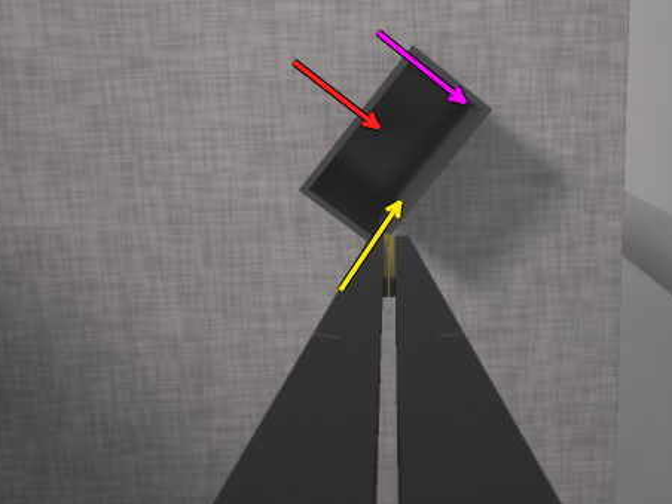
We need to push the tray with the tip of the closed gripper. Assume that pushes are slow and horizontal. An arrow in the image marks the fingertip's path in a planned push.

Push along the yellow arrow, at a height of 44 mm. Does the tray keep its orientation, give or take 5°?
No

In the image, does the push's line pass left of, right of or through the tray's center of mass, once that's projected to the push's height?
Right of it

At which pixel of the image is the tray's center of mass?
(394, 140)

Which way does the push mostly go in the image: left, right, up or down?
up

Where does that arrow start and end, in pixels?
From (341, 288) to (399, 202)
